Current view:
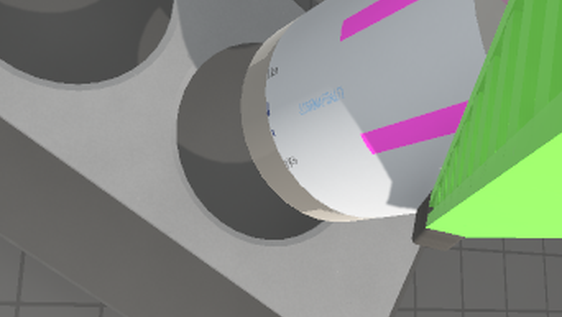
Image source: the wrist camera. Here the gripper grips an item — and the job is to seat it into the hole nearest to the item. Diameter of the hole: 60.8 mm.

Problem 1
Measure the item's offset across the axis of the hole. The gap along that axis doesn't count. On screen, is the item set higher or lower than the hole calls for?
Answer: lower
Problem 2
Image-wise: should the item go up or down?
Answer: Up
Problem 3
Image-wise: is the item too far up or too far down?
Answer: Too far down
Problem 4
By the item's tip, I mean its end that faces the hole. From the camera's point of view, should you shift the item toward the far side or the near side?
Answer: The near side
